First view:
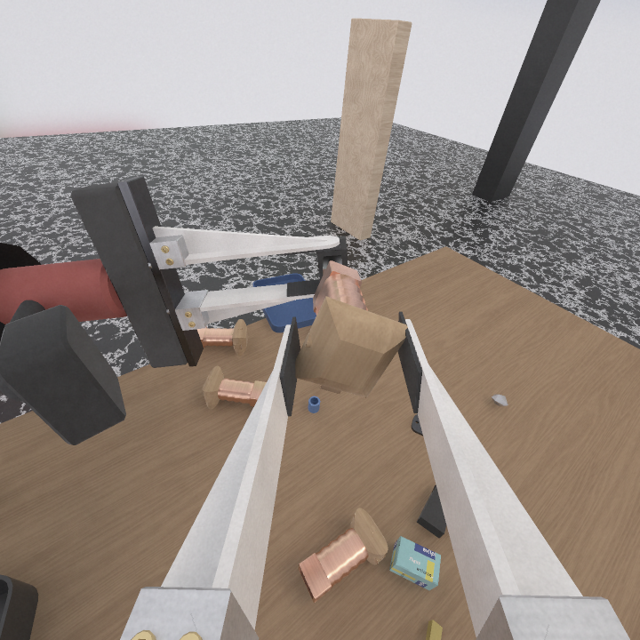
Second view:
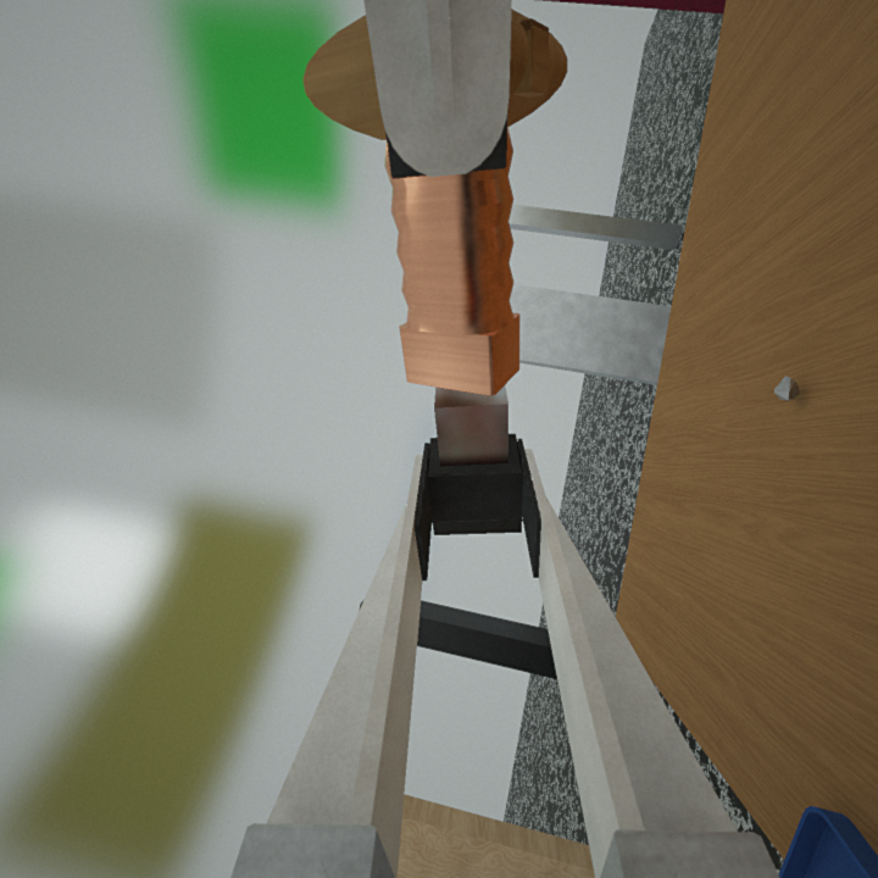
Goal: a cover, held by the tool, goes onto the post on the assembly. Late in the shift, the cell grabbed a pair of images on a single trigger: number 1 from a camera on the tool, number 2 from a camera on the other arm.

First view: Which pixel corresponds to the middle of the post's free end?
(333, 283)
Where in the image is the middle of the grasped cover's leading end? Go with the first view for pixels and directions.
(334, 285)
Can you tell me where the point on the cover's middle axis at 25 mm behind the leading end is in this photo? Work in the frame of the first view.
(338, 305)
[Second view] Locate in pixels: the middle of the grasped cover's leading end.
(463, 376)
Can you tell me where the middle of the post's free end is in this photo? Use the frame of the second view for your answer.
(470, 395)
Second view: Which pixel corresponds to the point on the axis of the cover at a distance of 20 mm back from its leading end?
(458, 303)
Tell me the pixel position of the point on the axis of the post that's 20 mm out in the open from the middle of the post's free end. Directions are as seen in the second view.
(467, 327)
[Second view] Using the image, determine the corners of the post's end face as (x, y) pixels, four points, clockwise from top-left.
(435, 387), (504, 383), (508, 403), (433, 408)
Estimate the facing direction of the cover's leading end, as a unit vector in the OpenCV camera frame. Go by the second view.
[0.09, 0.85, 0.52]
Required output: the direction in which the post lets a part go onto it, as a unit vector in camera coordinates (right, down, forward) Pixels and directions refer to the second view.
[0.09, 0.80, 0.59]
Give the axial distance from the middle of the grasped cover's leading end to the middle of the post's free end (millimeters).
5.8
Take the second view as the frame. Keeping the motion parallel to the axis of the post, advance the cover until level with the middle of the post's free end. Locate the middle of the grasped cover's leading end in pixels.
(464, 394)
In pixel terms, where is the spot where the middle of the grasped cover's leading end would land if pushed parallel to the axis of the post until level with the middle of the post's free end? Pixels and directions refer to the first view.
(334, 281)
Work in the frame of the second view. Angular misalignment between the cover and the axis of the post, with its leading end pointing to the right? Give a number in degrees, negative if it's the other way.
1
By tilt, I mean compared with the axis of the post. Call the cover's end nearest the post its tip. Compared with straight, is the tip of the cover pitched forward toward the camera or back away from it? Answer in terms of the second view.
The tip is pitched forward toward the camera.
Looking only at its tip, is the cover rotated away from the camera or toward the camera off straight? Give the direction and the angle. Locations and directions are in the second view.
Toward the camera, 4°
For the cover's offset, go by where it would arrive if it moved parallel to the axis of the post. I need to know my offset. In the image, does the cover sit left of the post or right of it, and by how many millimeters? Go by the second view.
Left of it, 1.8 mm
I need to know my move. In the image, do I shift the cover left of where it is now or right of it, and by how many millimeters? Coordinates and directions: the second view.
Right of it, 1.8 mm
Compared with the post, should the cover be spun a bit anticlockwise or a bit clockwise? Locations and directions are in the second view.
anticlockwise
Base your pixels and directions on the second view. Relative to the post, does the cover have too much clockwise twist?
Yes.
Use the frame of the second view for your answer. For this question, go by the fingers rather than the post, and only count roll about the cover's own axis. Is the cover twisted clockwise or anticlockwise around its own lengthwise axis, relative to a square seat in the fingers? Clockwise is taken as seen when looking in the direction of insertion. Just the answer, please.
Clockwise
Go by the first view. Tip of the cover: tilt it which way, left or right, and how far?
4° to the right
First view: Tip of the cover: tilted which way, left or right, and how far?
4° to the left
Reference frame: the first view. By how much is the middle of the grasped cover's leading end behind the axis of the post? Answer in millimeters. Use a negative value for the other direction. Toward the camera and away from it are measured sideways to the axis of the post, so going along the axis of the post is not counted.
-1.8
